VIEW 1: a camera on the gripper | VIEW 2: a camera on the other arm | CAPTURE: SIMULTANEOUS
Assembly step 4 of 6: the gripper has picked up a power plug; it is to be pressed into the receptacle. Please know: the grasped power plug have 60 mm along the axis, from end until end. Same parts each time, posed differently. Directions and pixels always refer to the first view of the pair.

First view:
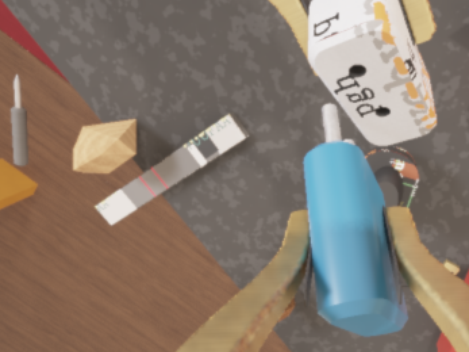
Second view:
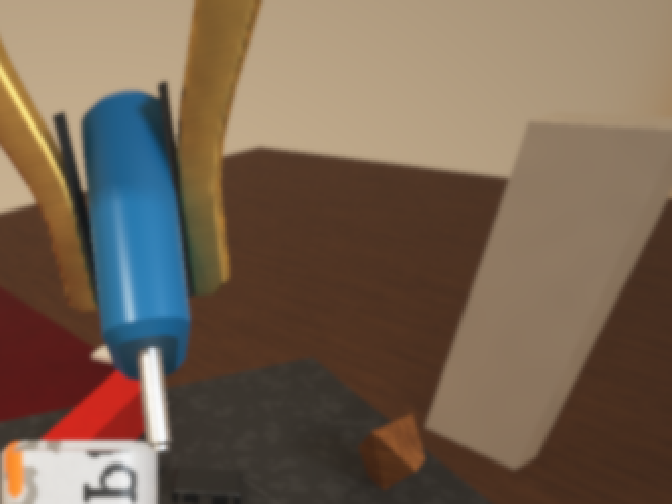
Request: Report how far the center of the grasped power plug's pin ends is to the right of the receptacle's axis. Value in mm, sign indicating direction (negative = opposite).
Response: -10.1
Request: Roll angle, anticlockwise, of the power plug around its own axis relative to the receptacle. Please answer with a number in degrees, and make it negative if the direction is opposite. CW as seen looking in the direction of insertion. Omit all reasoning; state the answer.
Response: -9
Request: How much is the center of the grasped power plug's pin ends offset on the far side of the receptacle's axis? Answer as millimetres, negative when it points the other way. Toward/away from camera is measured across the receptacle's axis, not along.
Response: 13.6
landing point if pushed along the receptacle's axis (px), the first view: [338, 123]

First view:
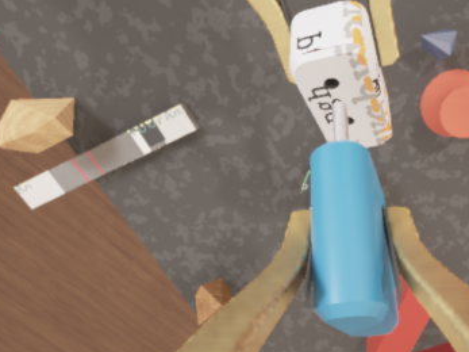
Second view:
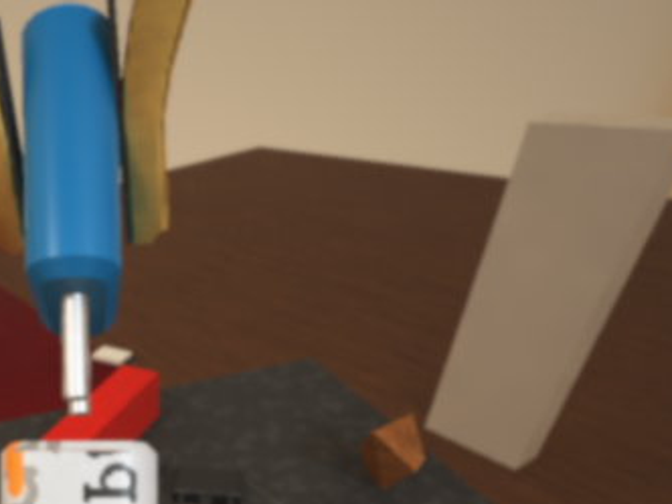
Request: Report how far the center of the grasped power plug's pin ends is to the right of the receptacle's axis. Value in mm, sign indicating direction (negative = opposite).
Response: 1.7
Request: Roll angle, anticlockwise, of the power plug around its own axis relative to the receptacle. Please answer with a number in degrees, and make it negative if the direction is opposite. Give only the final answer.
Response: -2
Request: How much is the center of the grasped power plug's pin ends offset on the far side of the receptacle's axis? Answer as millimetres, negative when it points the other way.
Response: 0.8
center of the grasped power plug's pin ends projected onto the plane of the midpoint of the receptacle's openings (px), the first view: [345, 104]

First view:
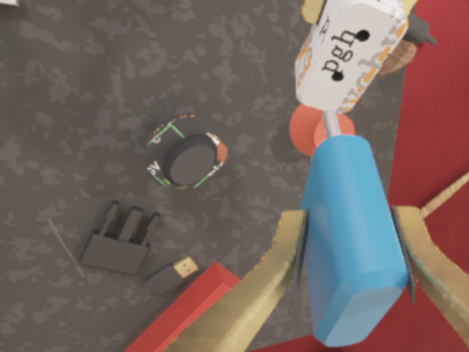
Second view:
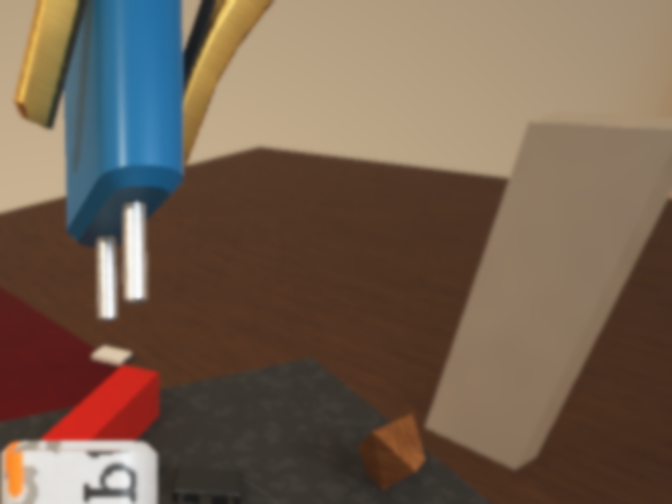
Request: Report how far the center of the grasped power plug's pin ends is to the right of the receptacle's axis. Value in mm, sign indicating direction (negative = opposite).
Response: -12.2
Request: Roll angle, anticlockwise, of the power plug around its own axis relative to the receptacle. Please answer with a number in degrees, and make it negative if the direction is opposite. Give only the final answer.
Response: 12
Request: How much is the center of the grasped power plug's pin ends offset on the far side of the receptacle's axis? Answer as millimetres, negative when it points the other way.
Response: 6.6
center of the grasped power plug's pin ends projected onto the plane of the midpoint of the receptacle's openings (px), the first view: [317, 75]

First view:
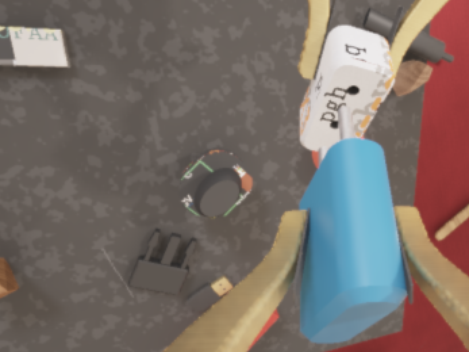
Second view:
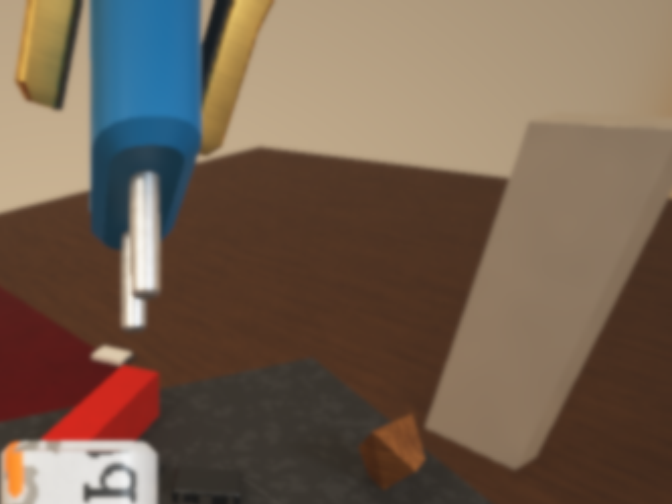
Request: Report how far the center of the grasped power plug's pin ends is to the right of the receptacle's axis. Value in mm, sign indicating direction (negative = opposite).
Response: -4.1
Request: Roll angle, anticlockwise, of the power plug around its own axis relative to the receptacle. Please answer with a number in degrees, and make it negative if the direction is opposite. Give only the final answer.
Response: -1
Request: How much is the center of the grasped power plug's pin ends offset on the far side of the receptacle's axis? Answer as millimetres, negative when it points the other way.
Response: -12.2
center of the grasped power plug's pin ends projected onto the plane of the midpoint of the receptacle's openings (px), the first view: [330, 84]

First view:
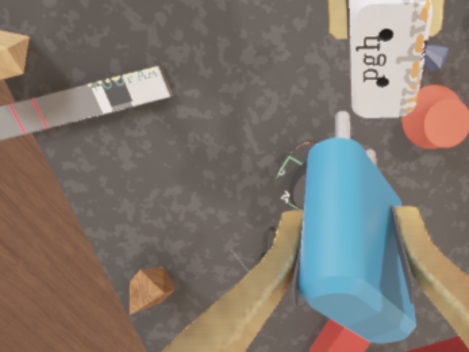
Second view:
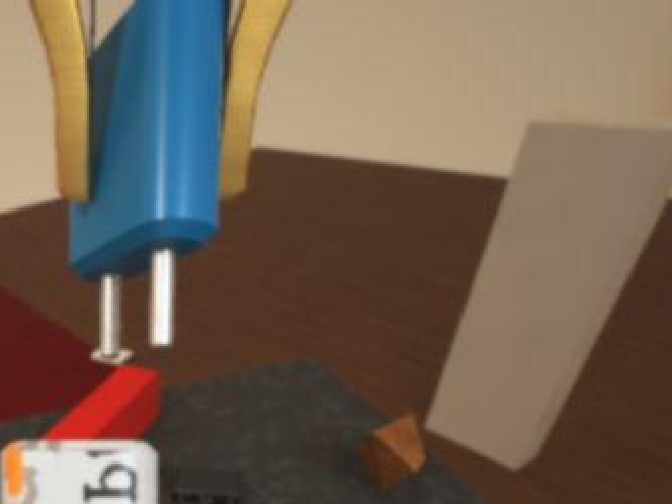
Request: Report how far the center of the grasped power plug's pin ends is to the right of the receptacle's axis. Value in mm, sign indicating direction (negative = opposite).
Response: -10.8
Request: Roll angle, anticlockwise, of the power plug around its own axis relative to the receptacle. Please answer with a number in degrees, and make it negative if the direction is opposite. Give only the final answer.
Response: 27
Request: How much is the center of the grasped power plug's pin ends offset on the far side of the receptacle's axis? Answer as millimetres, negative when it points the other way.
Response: 11.7
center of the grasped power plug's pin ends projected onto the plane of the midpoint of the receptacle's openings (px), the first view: [354, 90]

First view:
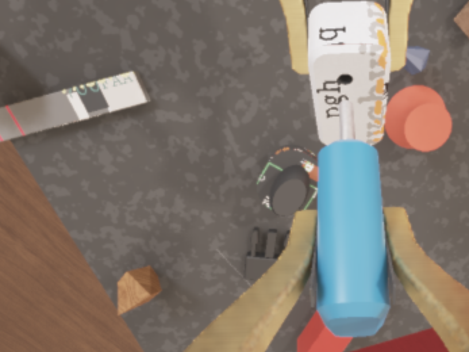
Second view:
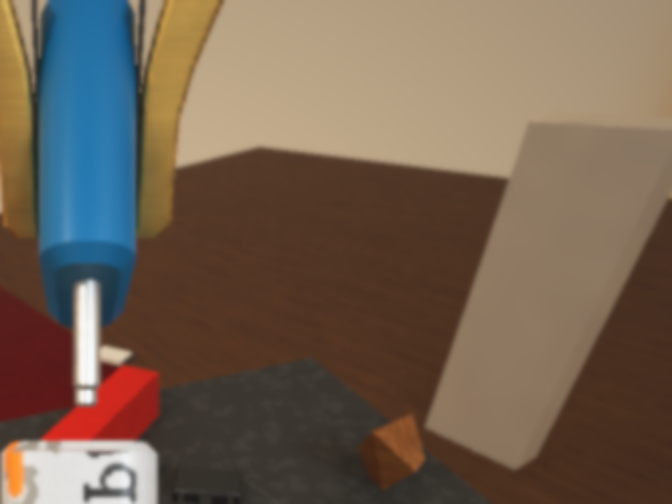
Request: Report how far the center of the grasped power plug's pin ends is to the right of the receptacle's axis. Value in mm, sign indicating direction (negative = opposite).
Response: 0.0
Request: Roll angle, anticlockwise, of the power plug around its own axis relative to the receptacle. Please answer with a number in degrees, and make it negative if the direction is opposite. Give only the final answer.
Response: 0
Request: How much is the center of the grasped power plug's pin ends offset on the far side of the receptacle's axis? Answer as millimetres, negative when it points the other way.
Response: 0.0
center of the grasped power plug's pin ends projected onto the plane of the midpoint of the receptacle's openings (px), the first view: [346, 100]
